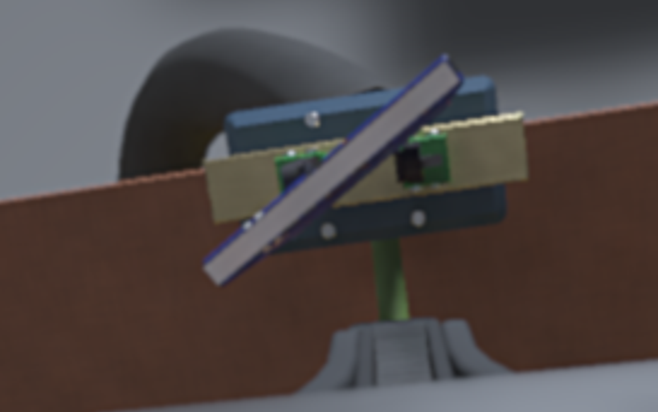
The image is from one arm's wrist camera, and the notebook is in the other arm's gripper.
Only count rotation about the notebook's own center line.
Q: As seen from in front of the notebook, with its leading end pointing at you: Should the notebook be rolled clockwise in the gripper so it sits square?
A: yes

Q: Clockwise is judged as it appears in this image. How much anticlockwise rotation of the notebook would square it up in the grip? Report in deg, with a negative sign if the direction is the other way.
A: -31.1
